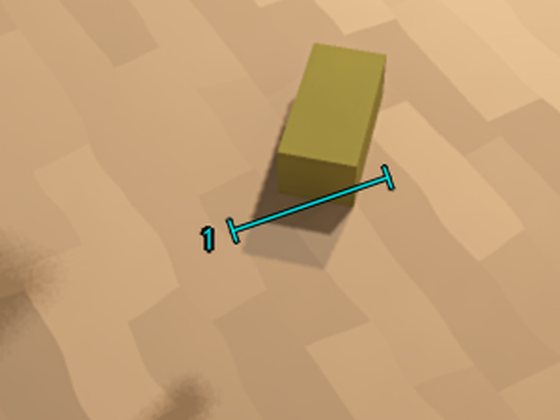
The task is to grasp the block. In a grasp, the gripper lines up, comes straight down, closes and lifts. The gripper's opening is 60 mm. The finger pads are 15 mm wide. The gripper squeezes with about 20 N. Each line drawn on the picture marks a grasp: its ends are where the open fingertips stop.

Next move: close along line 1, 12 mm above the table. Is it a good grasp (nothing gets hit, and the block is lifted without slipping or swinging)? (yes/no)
no
